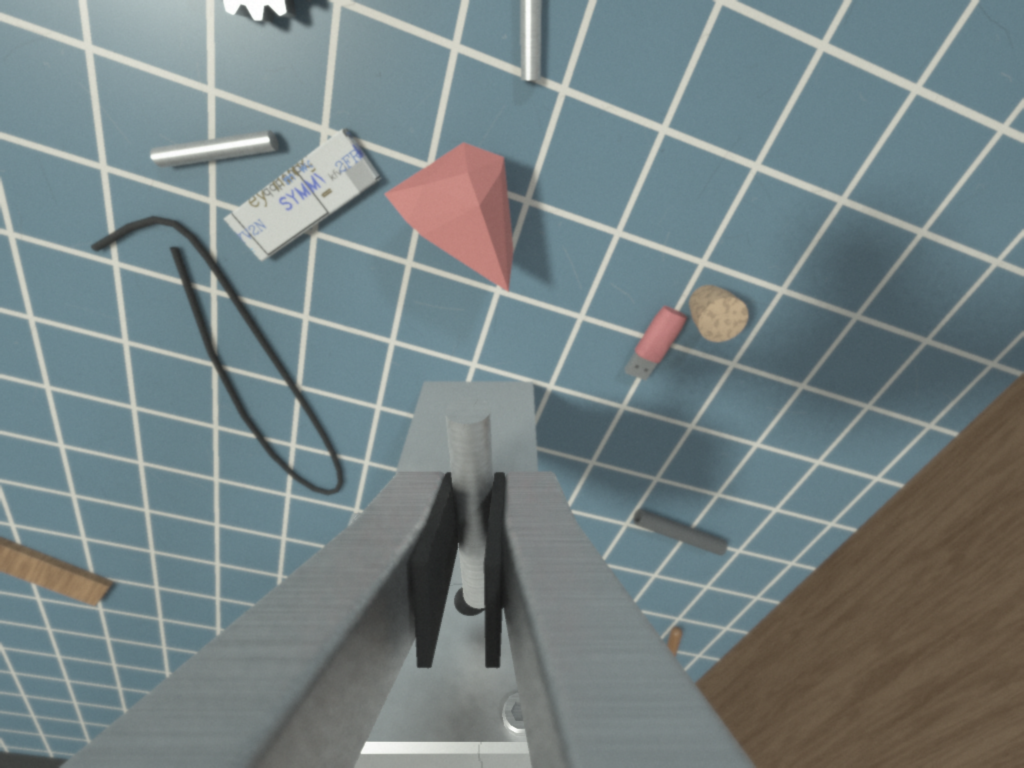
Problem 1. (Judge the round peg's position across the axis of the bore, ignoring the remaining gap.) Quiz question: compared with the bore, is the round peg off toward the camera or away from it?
Toward it
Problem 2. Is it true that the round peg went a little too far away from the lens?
No
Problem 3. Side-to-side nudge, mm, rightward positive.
-2.0 mm
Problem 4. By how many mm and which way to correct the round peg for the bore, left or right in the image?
2.0 mm left
